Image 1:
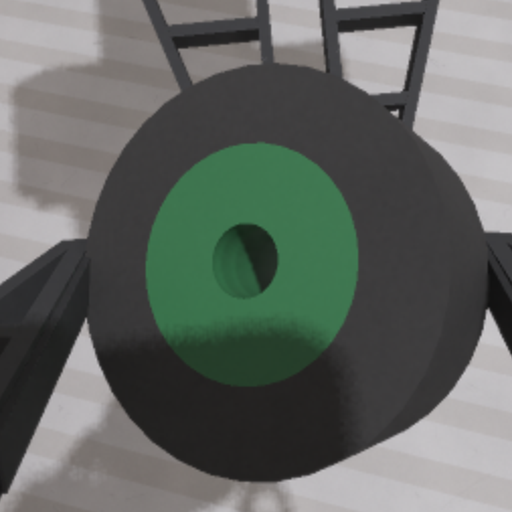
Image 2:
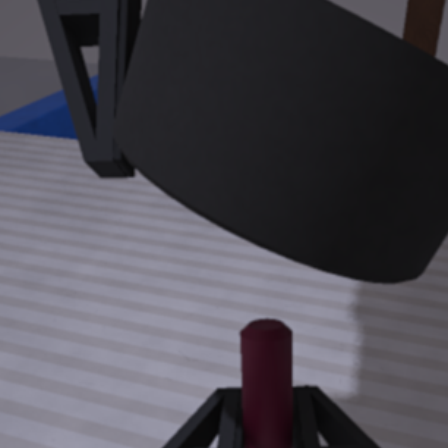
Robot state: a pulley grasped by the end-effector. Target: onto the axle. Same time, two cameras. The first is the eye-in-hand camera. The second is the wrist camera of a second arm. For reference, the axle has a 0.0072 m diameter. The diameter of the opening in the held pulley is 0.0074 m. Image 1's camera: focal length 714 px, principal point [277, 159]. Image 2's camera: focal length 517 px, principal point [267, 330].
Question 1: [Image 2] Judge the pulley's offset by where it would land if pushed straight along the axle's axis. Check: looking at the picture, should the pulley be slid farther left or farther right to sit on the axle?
Farther left

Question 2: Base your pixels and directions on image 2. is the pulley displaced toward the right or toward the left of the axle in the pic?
toward the right

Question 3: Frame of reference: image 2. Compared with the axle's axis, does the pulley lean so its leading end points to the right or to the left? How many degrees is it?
25° left

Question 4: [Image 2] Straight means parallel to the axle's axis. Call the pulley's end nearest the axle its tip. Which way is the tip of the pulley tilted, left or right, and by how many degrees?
Left, 25 degrees

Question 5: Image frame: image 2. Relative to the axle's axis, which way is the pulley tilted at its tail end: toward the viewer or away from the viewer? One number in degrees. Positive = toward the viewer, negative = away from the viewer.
10

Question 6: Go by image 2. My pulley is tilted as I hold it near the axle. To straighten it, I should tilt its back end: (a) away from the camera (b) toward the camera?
a
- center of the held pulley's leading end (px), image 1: [321, 272]
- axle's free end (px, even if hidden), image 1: [325, 259]
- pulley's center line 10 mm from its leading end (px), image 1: [285, 266]
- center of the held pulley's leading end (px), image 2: [274, 196]
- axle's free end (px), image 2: [265, 324]
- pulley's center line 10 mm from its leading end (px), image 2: [310, 117]
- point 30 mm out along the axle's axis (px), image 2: [260, 76]
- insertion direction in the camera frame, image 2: [0.02, 0.94, 0.34]
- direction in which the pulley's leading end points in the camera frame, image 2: [-0.40, 0.79, 0.46]
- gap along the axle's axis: 1.66 cm
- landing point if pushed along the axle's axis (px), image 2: [276, 322]
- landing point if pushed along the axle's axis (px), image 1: [315, 263]
